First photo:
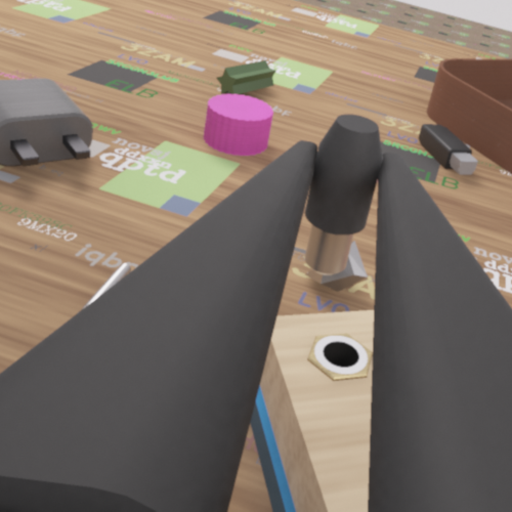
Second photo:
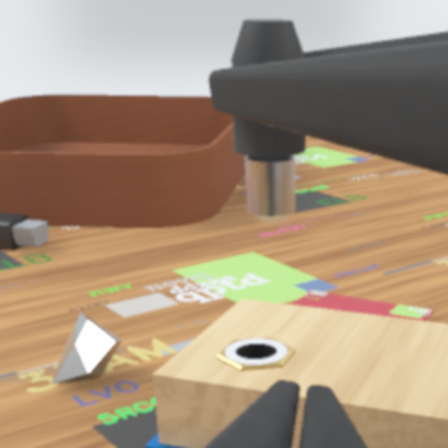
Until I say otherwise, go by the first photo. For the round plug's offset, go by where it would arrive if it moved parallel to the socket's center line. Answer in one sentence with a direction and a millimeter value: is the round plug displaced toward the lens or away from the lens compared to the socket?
It is displaced 17.8 mm toward the lens.

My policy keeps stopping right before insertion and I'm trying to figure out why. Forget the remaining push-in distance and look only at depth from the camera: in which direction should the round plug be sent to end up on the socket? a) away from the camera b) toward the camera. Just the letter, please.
a

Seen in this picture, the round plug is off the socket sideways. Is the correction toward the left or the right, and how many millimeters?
Toward the right, 9.9 mm

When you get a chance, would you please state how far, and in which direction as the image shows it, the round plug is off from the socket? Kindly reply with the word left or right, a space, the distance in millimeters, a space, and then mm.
left 9.9 mm

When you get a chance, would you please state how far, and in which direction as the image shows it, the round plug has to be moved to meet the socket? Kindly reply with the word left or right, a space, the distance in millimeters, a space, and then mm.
right 9.9 mm
